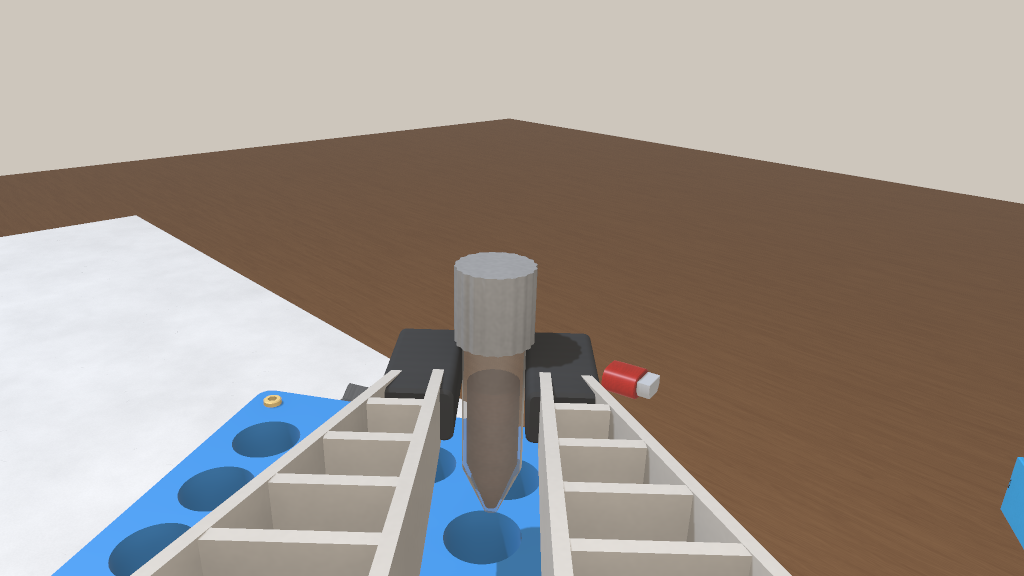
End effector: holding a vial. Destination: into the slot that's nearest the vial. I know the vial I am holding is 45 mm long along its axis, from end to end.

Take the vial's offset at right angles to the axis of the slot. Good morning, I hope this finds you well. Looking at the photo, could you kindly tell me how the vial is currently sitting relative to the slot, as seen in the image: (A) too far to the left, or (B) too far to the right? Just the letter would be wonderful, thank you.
B
